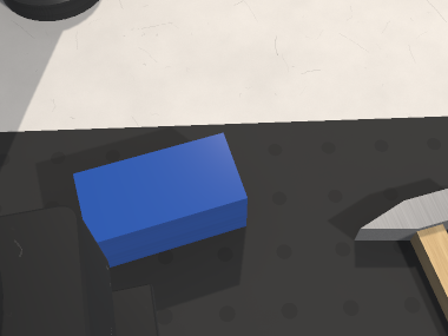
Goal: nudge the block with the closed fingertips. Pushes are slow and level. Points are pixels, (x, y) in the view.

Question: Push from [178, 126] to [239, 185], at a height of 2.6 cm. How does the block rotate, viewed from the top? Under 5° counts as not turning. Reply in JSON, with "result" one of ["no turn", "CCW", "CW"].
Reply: {"result": "CW"}
